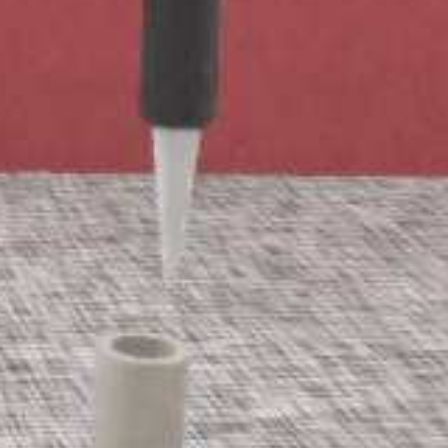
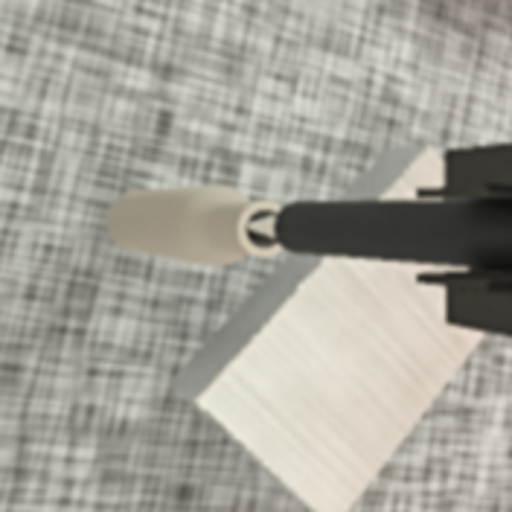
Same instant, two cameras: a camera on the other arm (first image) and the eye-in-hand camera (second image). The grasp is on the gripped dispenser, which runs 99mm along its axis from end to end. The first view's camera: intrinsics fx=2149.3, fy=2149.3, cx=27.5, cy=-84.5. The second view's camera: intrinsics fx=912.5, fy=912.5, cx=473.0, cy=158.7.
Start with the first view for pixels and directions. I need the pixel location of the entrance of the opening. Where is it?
(143, 347)
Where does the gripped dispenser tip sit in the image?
(170, 287)
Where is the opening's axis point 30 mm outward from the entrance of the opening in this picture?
(163, 118)
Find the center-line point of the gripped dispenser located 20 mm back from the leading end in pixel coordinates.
(176, 128)
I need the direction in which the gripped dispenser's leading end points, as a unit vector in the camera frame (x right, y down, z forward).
[-0.04, 1.00, 0.07]
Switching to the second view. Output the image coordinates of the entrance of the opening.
(265, 228)
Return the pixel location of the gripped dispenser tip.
(250, 225)
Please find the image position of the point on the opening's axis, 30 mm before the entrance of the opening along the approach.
(321, 232)
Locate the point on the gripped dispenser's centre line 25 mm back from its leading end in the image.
(306, 227)
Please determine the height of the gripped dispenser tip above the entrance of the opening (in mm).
10
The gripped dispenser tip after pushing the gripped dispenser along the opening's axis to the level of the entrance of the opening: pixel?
(234, 224)
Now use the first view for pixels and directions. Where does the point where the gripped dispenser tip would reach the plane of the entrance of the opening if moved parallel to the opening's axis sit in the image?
(163, 366)
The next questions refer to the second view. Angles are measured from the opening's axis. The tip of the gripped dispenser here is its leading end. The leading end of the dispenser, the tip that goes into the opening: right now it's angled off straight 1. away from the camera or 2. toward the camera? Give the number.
2
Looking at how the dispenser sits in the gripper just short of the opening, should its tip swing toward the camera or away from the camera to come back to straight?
Its tip should swing 4° away from the camera.
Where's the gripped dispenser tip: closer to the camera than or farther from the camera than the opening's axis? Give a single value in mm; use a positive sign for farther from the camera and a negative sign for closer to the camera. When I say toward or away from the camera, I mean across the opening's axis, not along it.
-7
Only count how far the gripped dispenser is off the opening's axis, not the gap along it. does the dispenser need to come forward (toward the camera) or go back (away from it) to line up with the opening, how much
back, 7 mm
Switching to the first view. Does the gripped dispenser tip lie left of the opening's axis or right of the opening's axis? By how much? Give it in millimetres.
3 mm right
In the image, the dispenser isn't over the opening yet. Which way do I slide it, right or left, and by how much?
Left, 3 mm
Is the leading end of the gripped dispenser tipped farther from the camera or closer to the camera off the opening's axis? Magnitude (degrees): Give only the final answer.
4° closer
